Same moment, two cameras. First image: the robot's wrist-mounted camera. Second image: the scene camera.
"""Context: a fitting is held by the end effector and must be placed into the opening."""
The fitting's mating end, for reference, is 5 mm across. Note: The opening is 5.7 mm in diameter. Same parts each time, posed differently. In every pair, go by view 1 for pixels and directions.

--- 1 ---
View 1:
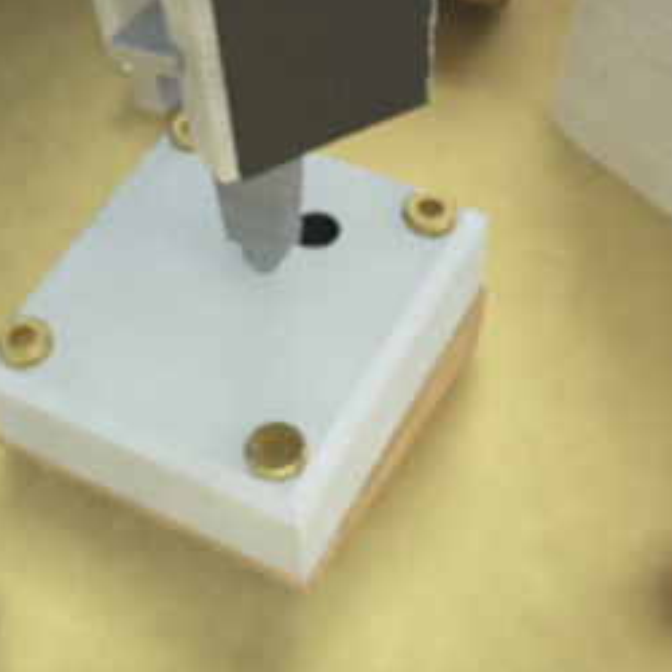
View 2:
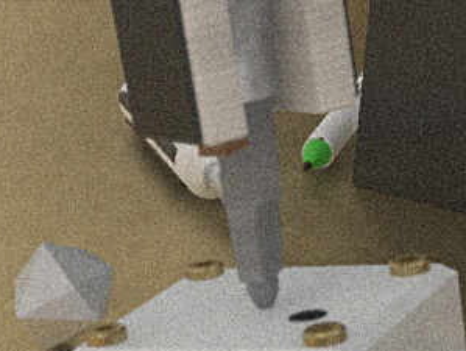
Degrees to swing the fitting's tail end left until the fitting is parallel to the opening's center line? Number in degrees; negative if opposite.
+1

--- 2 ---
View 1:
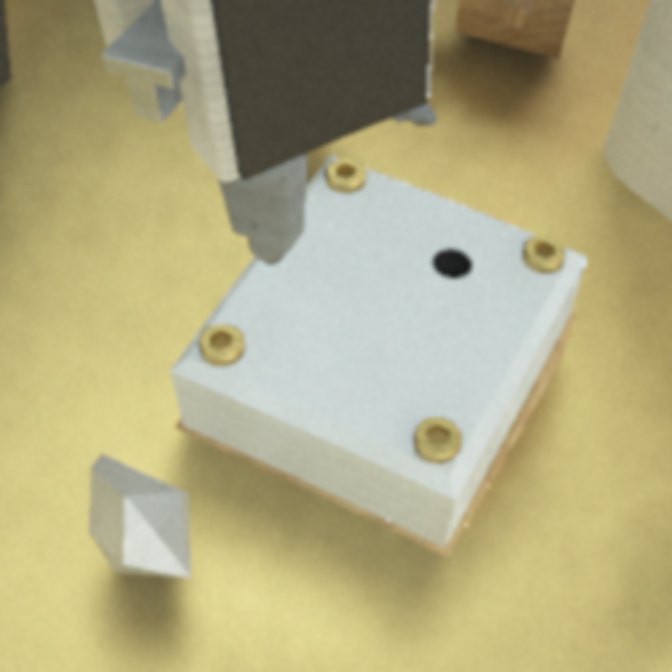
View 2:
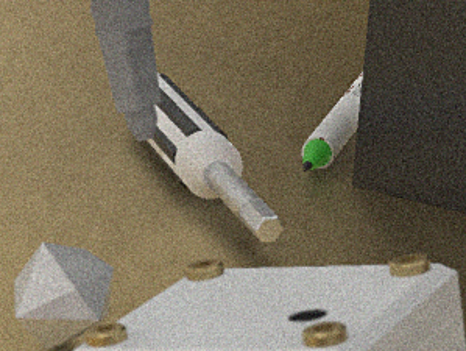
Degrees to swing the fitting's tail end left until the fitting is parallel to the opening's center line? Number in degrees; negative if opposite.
-2
